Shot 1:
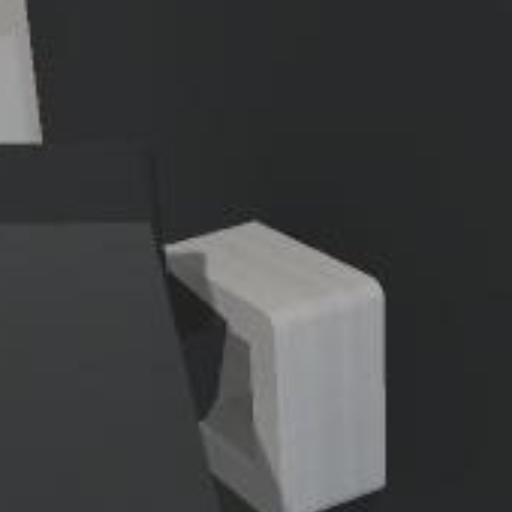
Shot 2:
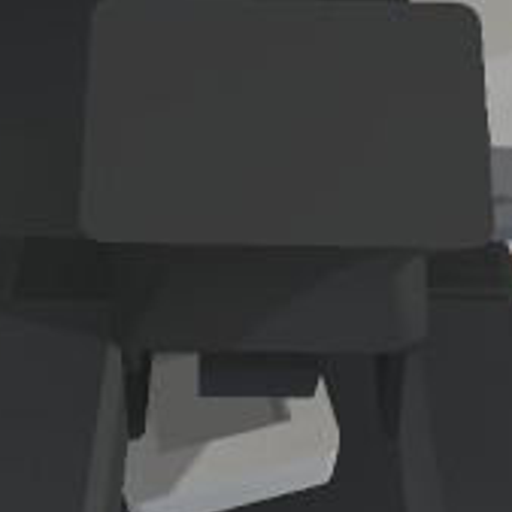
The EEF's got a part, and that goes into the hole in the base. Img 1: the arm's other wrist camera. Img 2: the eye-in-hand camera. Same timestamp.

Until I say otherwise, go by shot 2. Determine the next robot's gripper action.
Tilt the part's back end 6° away from the camera, pivoting on its tip. Twist it 15° counterclockwise, as seen from its back end. Shift the part 5 mm left and 2 mm towards the camera. Then slide it straight in.
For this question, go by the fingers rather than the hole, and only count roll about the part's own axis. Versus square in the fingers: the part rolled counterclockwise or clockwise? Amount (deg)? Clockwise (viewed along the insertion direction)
0°
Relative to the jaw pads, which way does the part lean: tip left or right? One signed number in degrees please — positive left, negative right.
+2
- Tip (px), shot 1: (193,333)
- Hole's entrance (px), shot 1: (214,382)
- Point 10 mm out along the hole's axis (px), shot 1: (121,412)
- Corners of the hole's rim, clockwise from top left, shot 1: (176,301), (246,346), (253,467), (185,414)
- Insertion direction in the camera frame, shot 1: [0.91, -0.26, 0.32]
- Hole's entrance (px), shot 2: (208,373)
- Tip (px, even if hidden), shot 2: (255,347)
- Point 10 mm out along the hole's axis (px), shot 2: (206,336)
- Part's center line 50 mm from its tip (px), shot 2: (284,138)
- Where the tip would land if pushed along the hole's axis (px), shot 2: (255,352)
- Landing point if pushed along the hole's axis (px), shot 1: (205,330)
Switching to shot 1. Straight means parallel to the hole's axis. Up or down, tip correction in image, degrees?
Down 3°
